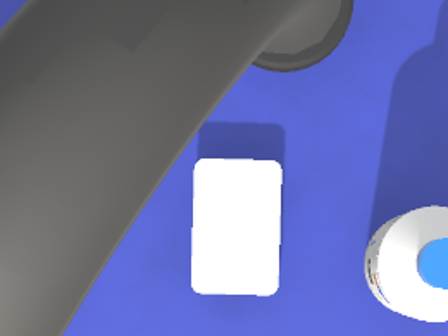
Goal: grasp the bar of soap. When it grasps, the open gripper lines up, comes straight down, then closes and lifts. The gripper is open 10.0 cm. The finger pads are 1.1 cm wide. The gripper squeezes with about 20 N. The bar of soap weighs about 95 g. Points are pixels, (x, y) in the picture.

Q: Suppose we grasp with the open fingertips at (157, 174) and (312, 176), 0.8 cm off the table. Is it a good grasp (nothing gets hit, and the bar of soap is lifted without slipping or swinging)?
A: Yes
